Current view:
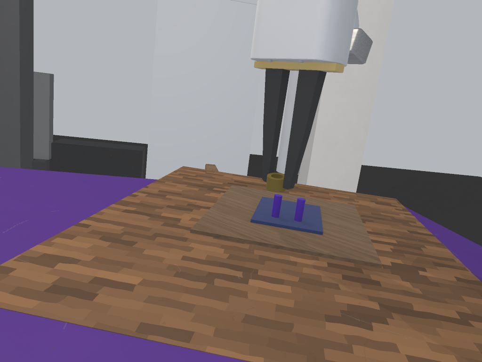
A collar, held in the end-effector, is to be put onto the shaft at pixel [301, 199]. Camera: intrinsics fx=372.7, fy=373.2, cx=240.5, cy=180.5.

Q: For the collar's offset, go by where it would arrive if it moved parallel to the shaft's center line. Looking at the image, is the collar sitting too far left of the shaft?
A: Yes

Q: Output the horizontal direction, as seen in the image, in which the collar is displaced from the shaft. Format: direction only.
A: left

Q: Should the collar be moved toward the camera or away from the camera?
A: away from the camera

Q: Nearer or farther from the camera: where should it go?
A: farther
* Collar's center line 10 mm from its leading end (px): x=276, y=178
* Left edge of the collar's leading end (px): x=266, y=187
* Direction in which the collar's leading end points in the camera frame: [-0.04, 0.93, 0.37]
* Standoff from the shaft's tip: 13 mm
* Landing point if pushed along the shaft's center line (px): x=273, y=202
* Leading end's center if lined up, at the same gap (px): x=303, y=185
